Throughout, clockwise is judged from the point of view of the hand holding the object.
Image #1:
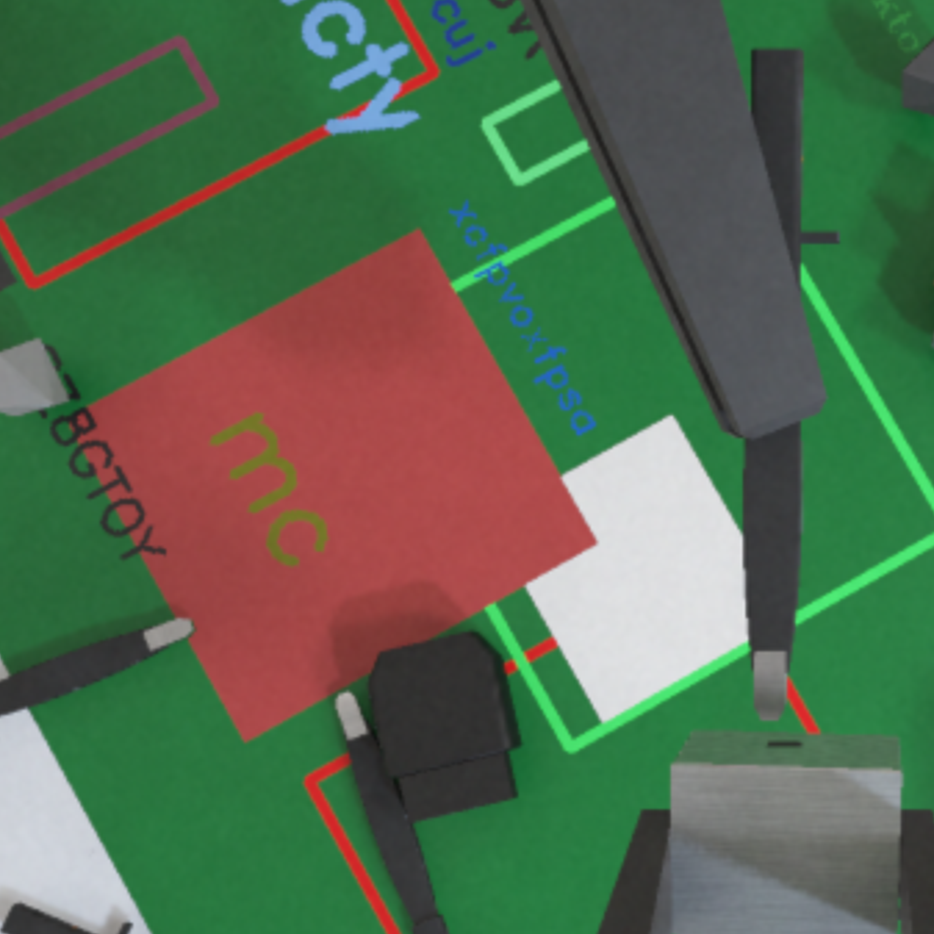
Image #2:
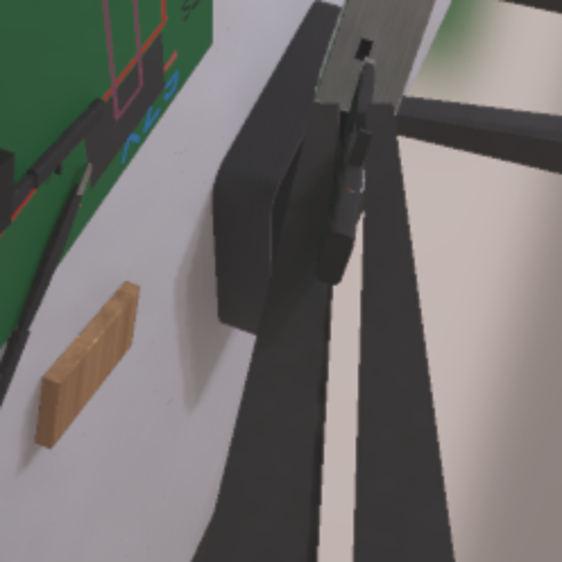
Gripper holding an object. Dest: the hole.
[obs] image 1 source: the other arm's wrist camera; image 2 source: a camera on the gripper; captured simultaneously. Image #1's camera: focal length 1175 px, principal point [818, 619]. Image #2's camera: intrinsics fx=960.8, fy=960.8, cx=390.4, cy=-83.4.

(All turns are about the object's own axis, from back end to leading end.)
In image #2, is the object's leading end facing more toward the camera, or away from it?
Away
